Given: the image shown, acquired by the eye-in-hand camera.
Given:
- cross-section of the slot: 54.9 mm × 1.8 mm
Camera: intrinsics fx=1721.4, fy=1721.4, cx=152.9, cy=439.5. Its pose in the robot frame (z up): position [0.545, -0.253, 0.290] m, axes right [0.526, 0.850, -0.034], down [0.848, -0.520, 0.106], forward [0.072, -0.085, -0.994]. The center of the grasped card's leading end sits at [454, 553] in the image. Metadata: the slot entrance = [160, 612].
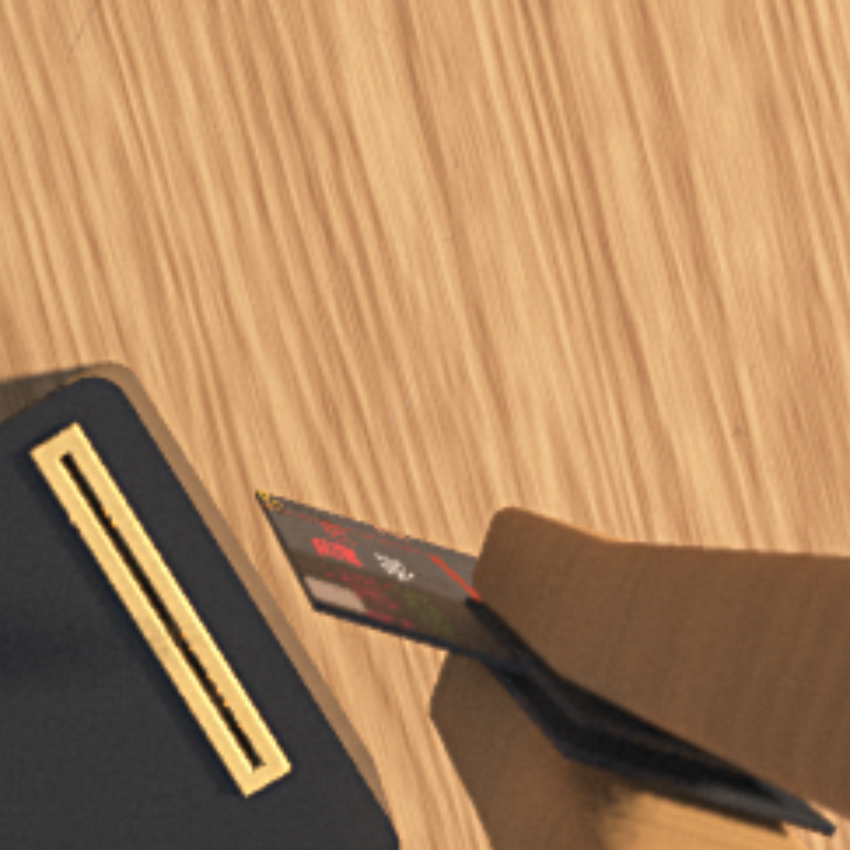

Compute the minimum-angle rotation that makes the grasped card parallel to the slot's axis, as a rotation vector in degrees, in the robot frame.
[2, 1, 0]

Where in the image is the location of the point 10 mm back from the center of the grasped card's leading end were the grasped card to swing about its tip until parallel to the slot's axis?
[465, 567]

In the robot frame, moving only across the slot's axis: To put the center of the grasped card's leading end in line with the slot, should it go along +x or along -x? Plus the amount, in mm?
8 mm -x

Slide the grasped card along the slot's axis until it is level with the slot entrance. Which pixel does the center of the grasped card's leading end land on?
[426, 519]

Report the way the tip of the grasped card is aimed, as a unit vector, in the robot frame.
[0.01, -0.04, -1.00]

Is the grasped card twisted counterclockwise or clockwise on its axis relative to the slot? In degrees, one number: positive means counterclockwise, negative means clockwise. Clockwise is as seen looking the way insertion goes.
41

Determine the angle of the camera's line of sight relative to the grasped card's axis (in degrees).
13

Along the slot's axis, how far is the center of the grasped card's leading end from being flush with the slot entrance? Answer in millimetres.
Hard to tell when looking along the axis: roughly 19 to 45 mm. A look from the side would settle it.

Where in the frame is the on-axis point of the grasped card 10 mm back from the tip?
[468, 564]

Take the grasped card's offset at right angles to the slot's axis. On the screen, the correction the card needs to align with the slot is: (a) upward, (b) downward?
(b) downward

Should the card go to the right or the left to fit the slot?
It should go to the left.

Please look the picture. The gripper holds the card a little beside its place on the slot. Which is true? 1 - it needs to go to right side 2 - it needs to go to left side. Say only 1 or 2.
2

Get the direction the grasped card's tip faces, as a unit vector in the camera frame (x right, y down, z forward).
[0.00, -0.07, 1.00]

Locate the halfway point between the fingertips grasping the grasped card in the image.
[564, 644]

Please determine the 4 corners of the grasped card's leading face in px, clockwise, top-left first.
[266, 492], [643, 607], [640, 613], [264, 499]
